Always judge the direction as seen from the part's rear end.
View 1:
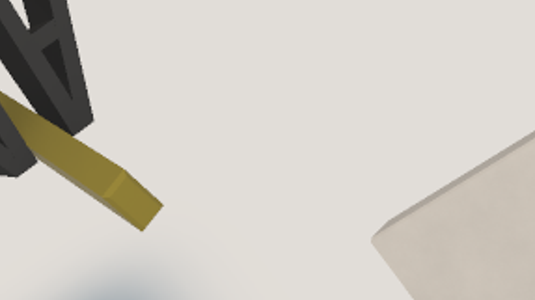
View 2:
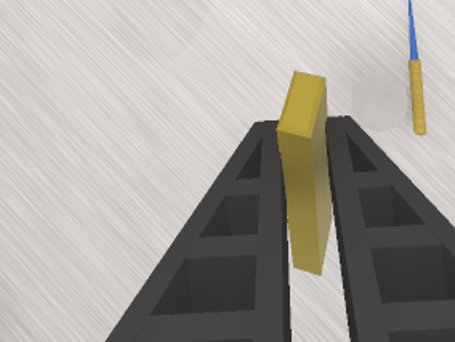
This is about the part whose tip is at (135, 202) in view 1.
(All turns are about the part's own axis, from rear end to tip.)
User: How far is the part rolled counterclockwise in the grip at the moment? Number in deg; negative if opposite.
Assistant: -18
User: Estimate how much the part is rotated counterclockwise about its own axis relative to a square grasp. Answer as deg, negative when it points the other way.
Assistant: -18
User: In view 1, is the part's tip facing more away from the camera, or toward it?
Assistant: toward
